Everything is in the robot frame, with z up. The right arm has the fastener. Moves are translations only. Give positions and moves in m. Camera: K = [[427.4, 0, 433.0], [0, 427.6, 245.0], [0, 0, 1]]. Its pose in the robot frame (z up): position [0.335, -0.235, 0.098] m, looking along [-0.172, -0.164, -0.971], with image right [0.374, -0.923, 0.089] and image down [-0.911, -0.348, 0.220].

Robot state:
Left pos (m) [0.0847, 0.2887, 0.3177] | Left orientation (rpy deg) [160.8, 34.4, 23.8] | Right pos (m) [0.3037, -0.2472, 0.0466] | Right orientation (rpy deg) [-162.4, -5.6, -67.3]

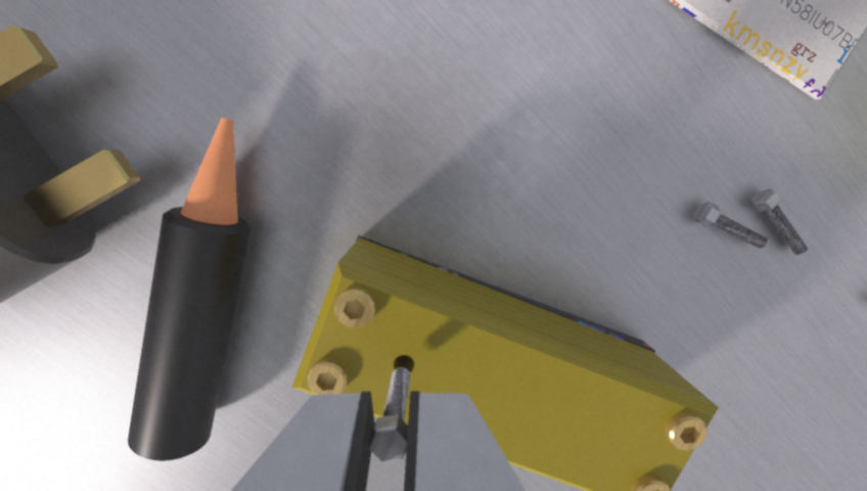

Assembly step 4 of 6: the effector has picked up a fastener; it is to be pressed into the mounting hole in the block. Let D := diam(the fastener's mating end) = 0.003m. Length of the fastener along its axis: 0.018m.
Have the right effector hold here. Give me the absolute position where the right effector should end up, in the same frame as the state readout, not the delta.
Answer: [0.3037, -0.2472, 0.0466]

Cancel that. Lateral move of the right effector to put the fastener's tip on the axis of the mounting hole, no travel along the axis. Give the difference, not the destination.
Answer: [0.0002, -0.0002, 0.0000]

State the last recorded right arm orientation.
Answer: [-162.4, -5.6, -67.3]
